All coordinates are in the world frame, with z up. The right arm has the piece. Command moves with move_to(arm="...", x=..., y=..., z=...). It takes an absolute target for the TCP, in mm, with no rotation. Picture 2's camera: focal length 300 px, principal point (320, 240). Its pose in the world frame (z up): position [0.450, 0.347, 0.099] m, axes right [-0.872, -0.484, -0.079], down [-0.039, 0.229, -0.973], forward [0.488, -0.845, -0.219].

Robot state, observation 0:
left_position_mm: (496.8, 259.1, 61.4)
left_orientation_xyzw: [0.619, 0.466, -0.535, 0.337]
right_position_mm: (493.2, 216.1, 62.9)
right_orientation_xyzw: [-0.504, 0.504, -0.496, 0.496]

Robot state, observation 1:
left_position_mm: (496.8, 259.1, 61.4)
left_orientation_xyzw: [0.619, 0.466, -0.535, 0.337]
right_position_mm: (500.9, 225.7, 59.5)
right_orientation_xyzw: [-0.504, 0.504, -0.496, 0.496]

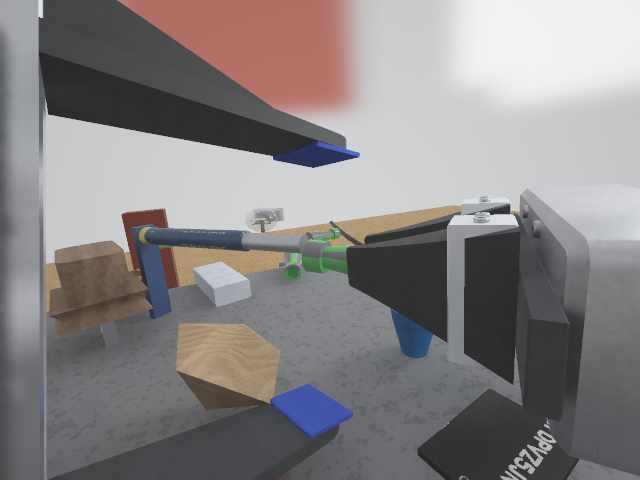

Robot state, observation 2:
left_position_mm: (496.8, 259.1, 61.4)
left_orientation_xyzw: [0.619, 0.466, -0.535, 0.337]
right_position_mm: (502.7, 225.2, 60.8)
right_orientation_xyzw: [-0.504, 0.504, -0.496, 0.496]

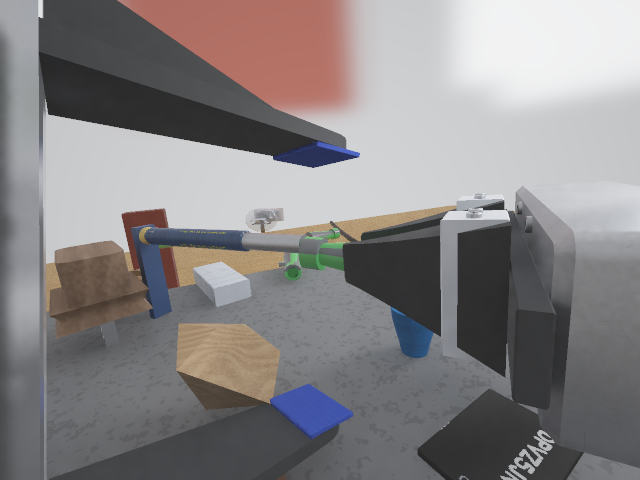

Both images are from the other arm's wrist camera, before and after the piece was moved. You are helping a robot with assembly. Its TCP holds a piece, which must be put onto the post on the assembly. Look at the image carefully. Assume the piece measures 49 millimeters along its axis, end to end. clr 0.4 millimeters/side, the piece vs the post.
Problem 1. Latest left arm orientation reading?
[0.619, 0.466, -0.535, 0.337]
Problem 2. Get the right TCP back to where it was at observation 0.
move_to(arm="right", x=493.2, y=216.1, z=62.9)
